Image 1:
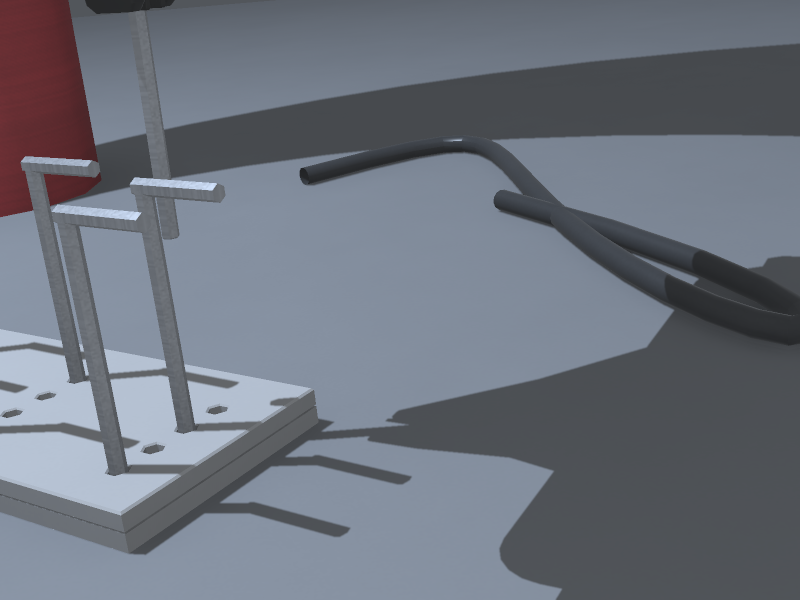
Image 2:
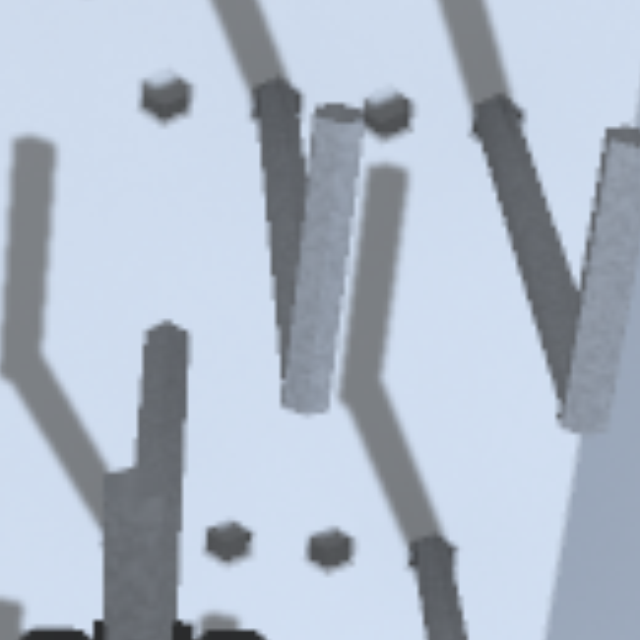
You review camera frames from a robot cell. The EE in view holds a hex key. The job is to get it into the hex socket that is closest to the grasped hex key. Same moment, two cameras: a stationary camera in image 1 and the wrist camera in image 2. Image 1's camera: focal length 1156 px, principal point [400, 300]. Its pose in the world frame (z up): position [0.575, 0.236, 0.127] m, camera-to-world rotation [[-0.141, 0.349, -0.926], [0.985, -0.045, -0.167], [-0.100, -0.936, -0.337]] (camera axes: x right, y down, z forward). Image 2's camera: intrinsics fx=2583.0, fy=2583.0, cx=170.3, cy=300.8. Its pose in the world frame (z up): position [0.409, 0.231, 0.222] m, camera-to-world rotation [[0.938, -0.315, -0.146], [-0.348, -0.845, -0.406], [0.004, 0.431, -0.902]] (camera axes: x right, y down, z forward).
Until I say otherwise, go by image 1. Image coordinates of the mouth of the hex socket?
[217, 408]
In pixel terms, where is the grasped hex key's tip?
[171, 237]
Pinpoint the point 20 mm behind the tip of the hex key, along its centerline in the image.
[154, 127]
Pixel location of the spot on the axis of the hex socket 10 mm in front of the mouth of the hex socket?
[209, 360]
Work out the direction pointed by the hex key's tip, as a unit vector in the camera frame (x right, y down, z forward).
[0.08, 0.95, 0.31]
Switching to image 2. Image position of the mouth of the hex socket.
[165, 97]
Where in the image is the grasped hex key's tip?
[167, 341]
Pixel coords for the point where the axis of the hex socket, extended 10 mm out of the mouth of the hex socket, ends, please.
[165, 146]
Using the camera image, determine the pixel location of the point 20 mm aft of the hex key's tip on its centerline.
[157, 494]
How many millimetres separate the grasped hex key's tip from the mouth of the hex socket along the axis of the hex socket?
33.7 mm
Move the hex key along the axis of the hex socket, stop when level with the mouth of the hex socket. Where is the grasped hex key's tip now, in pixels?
[165, 146]
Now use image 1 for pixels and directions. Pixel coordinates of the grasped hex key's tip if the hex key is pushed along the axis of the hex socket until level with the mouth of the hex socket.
[200, 406]
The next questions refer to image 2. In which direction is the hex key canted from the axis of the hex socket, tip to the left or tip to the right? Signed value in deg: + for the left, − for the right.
-2
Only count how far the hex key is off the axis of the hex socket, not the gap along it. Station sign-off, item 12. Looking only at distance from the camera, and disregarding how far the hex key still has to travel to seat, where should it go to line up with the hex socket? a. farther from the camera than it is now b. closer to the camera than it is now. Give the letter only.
b
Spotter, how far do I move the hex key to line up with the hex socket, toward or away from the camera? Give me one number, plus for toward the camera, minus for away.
+4.0 mm
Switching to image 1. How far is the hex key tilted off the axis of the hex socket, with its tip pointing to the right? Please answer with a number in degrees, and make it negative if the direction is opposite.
-1
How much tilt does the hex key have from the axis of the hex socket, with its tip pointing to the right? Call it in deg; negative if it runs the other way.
-1
